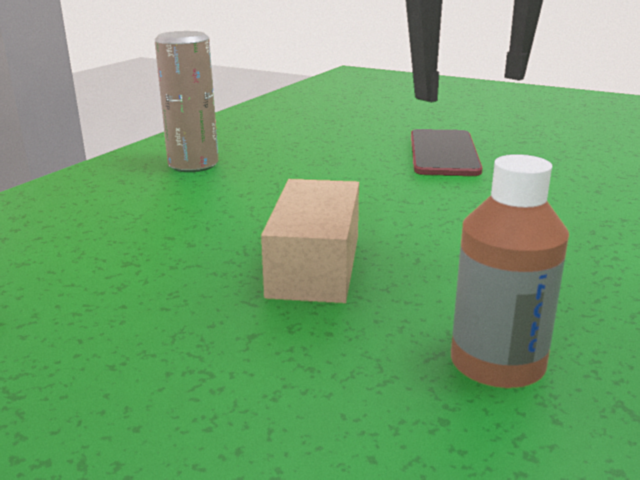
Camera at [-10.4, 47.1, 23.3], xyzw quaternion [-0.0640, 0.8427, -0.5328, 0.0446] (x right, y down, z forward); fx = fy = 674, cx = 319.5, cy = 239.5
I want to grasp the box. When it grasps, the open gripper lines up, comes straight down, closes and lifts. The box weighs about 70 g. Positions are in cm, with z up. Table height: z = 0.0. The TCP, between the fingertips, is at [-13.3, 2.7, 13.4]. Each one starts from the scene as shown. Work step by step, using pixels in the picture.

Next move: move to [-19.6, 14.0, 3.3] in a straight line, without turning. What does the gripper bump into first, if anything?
Path of the gripper's tip: [472, 89] to [584, 324]
Height above the table: 13.4 cm to 3.3 cm
After 7.5 cm, a finger hits the bottle at [478, 208].
Answer: The bottle

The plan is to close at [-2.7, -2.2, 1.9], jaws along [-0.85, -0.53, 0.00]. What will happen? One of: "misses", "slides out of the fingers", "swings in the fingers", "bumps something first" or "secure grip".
Open fingertips: [273, 223] and [368, 206]
Their height above the table: 1.9 cm
Way in: clear.
The fingers overlap it by 2.8 cm from their tips.
They meet a corner or a slope.
That's too steep for friction to hold.
Answer: slides out of the fingers

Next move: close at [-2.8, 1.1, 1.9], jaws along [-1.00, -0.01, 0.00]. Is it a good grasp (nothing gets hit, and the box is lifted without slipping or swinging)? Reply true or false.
Open fingertips: [264, 228] and [372, 234]
Their height above the table: 1.9 cm
Way in: clear.
The fingers overlap it by 2.8 cm from their tips.
Width at the pads: 5.5 cm
Once gripped, the pads press on it head-on.
Weight: about 70 g
Center of mass: [314, 235], 1.8 cm horizontally from the middle of where it's gripped
The pads can hold that.
Answer: true

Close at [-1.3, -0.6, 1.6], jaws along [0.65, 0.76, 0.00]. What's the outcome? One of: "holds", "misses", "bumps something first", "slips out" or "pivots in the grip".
Open fingertips: [259, 239] and [341, 210]
Their height above the table: 1.6 cm
Way in: clear.
The fingers overlap it by 3.1 cm from their tips.
They meet a corner or a slope.
That's too steep for friction to hold.
Answer: slips out

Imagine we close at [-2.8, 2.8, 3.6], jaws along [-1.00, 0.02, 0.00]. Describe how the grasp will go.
Open fingertips: [259, 217] and [371, 224]
Their height above the table: 3.6 cm
Way in: clear.
The fingers overlap it by 1.1 cm from their tips.
Width at the pads: 5.5 cm
Once gripped, the pads press on it head-on.
Weight: about 70 g
Center of mass: [314, 235], 0.1 cm horizontally from the middle of where it's gripped
The pads can hold that.
Answer: It's held firmly, and lifts cleanly.

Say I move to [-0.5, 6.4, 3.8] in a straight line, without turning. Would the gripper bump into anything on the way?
Path of the gripper's tip: [472, 89] to [272, 237]
Height above the table: 13.4 cm to 3.8 cm
After 14.9 cm, a finger hits the box at [340, 210].
Answer: Yes
